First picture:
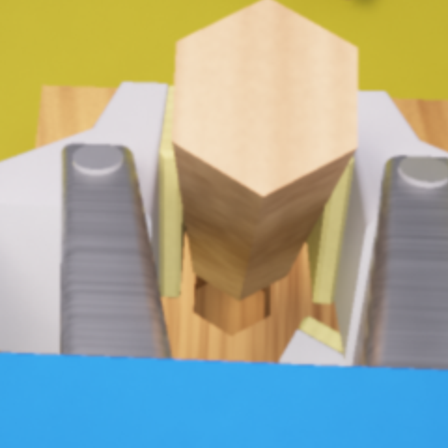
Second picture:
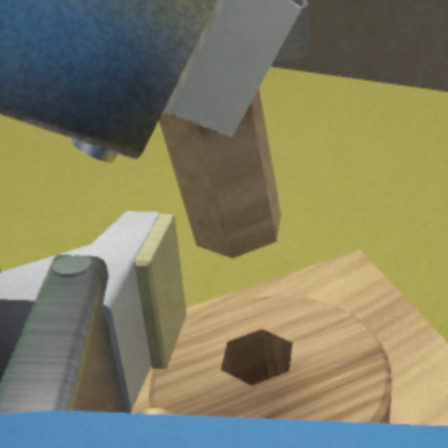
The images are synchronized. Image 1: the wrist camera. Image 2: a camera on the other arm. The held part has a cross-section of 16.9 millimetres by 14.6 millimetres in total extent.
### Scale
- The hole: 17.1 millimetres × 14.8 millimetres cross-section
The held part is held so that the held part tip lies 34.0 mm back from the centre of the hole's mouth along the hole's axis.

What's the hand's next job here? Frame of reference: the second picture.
Swing the held part's top 4 degrees right, pivoting on its bottom. Then push it straight in.
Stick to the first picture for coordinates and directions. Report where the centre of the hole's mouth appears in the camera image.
[232, 292]
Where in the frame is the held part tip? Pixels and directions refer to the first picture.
[240, 247]
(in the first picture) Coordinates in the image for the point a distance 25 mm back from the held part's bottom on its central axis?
[246, 211]
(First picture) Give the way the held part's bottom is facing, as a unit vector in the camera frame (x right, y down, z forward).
[0.01, 0.25, 0.97]
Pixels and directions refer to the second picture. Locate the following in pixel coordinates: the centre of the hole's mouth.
[257, 356]
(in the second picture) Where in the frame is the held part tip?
[239, 229]
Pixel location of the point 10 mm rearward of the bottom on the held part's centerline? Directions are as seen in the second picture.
[228, 183]
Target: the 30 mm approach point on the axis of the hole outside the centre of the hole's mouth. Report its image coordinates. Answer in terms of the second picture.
[241, 246]
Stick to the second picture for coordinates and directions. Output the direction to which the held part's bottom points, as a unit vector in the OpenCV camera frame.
[0.09, 0.73, 0.68]
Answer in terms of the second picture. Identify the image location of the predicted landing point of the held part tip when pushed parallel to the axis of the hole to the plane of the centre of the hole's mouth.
[257, 356]
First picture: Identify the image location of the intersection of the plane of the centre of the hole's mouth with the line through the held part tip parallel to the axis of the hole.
[233, 292]
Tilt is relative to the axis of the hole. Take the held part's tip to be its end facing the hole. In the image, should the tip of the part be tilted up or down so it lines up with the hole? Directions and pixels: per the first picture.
down
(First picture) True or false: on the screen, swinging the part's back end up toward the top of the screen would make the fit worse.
False
